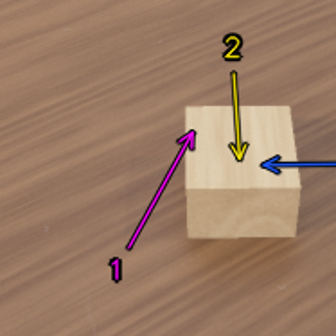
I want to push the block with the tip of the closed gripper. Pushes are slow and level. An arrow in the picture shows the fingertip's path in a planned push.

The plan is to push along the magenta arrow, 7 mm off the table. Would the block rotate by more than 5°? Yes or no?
Yes
